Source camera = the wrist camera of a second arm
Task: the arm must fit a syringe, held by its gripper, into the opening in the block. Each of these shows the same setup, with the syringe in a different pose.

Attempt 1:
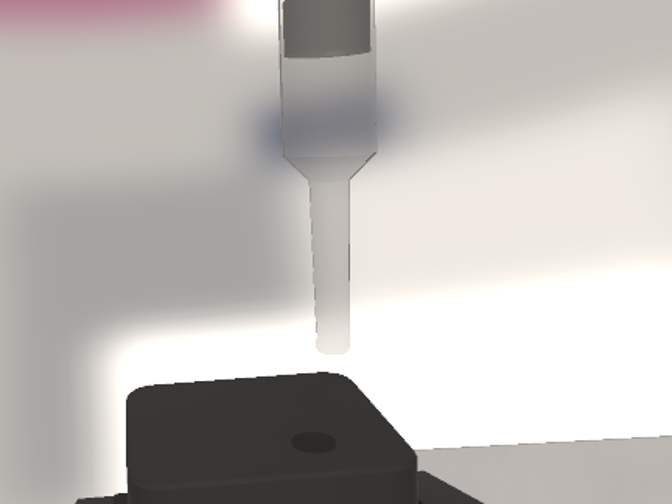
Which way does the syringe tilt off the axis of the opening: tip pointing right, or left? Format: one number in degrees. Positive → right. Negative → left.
-1
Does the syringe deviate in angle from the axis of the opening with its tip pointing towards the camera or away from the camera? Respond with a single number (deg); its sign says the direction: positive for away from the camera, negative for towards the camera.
-1
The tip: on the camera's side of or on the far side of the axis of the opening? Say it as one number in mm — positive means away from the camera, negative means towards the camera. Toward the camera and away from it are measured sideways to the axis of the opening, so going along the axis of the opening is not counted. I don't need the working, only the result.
+1
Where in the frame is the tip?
(332, 349)
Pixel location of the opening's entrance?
(313, 442)
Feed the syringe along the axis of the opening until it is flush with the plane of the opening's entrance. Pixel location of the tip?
(336, 439)

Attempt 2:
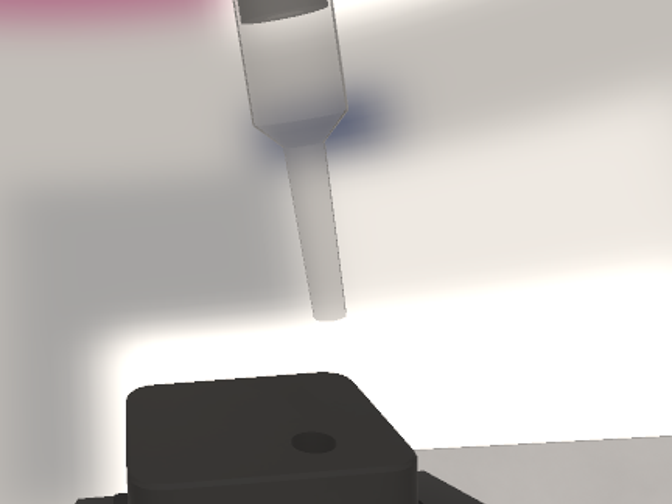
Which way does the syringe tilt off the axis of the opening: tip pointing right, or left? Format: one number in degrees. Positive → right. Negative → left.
+6
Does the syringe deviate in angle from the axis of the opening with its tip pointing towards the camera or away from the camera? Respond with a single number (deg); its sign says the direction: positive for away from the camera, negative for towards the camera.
+3
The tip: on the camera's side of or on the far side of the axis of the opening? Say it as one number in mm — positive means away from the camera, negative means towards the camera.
0
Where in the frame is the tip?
(330, 315)
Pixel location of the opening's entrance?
(313, 442)
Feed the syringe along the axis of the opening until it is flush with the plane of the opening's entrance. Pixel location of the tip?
(335, 445)
